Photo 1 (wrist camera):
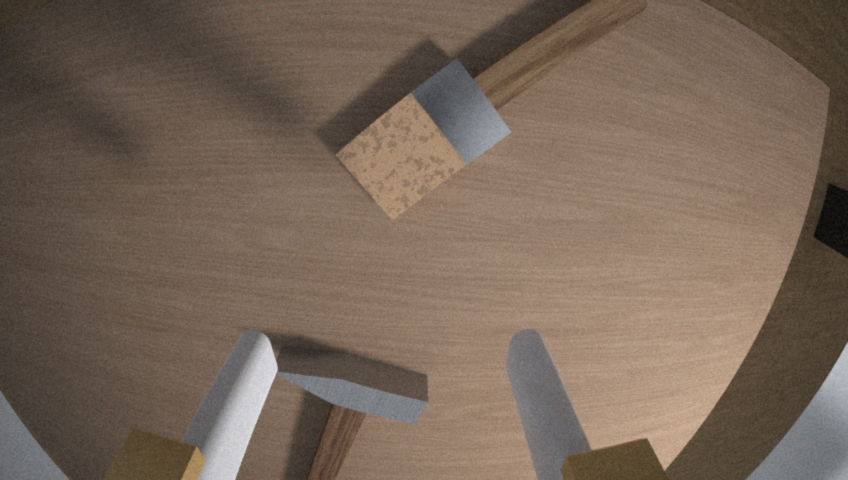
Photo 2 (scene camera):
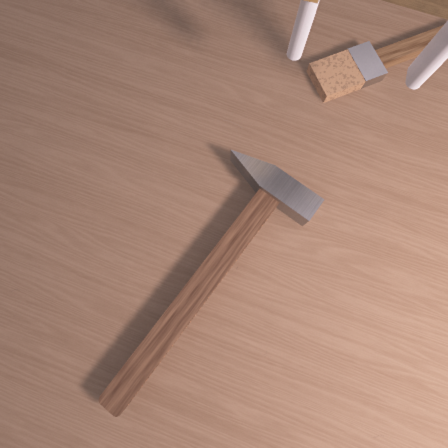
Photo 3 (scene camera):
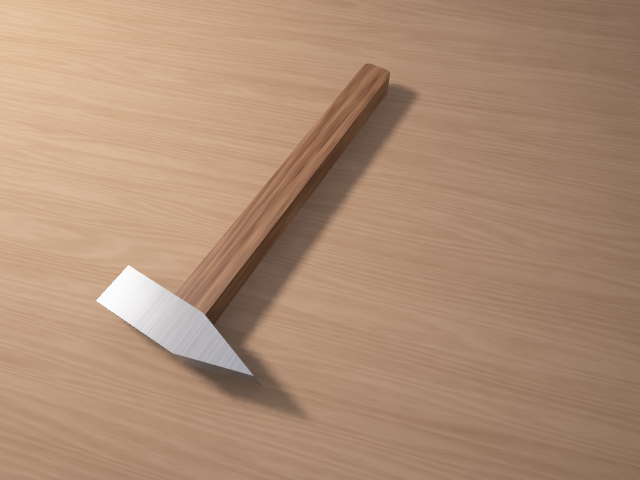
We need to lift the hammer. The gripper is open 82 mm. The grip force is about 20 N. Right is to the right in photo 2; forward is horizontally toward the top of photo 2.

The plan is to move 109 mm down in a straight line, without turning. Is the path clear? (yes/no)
no
